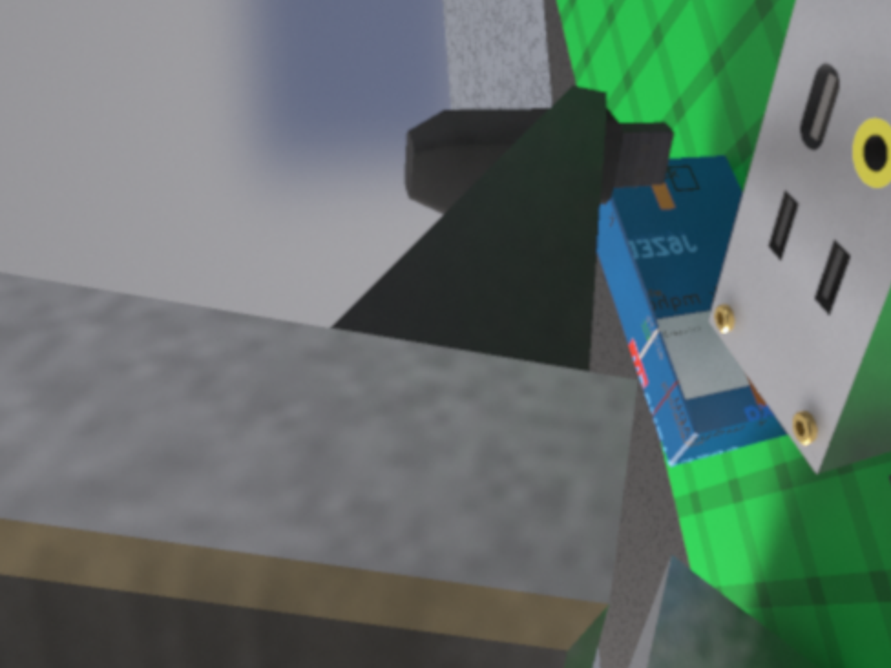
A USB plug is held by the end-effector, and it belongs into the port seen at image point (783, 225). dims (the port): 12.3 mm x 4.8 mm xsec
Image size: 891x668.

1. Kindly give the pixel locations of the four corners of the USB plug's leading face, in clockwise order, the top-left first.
[666, 120], [675, 131], [664, 185], [654, 173]
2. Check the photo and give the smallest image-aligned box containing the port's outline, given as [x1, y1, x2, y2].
[767, 188, 799, 262]
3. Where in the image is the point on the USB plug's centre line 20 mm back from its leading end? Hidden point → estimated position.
[567, 157]
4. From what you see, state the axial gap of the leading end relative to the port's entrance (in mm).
9.3
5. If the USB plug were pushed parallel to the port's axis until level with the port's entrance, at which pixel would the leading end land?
[706, 151]
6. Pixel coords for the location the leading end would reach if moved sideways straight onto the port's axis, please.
[738, 230]
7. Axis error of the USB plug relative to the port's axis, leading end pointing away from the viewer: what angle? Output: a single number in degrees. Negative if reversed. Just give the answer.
0
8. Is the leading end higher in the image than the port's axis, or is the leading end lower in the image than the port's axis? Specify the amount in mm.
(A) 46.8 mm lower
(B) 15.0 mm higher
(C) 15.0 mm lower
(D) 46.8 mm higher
B
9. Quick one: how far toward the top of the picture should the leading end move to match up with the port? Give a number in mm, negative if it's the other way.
-15.0
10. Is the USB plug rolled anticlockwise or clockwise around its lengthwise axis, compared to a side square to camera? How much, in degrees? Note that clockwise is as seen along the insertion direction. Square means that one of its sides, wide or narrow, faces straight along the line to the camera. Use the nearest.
31° clockwise
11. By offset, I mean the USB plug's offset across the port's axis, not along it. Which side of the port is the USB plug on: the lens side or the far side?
the far side
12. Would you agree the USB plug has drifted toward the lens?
No
